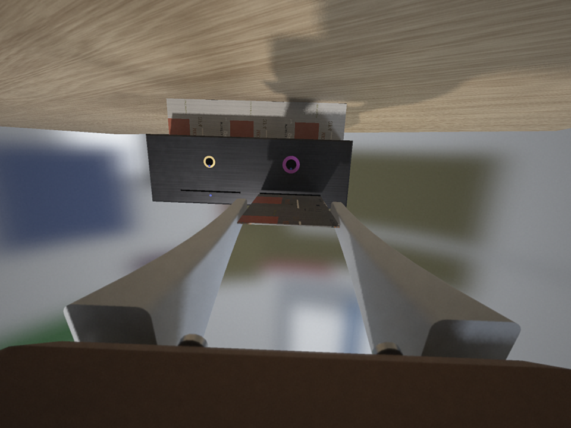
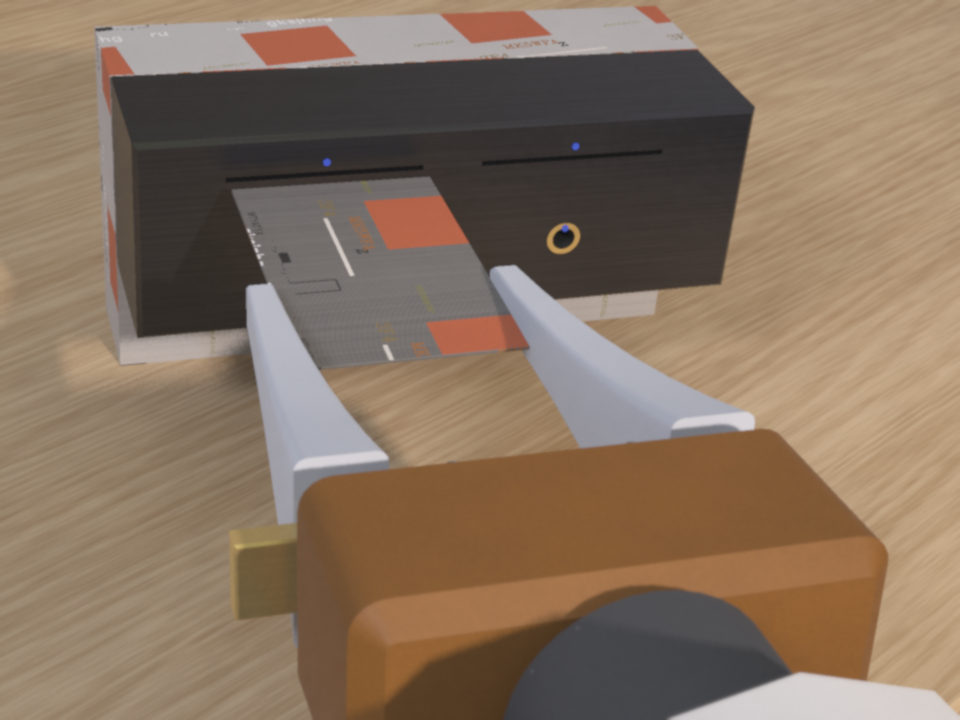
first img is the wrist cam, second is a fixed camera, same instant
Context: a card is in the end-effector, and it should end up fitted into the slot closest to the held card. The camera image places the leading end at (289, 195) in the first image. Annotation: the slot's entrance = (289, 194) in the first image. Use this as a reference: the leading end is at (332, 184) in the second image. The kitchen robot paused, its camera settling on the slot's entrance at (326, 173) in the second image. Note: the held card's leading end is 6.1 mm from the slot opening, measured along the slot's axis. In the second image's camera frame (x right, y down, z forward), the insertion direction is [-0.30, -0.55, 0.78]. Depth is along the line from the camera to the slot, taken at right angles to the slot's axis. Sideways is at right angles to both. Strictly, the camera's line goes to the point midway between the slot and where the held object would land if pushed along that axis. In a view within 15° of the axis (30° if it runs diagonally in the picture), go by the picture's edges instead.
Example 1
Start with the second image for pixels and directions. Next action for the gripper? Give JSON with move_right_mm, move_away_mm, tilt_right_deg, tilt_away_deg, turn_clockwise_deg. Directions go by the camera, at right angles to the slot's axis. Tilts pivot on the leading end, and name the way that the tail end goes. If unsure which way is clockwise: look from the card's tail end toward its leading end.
{"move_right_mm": -0.2, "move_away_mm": -0.1, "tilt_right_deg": 0, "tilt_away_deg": 0, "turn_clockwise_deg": 0}
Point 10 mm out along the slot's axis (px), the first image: (289, 196)
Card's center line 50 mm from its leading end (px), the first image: (288, 209)
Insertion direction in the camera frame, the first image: [0.03, -0.24, 0.97]
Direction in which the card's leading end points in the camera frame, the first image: [0.03, -0.24, 0.97]
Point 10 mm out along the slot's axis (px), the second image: (334, 191)
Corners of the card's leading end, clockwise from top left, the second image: (236, 188), (424, 176), (424, 179), (236, 191)
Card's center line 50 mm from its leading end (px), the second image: (378, 279)
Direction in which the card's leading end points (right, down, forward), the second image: [-0.30, -0.55, 0.78]
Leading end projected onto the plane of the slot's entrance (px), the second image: (326, 173)
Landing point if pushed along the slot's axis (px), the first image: (289, 194)
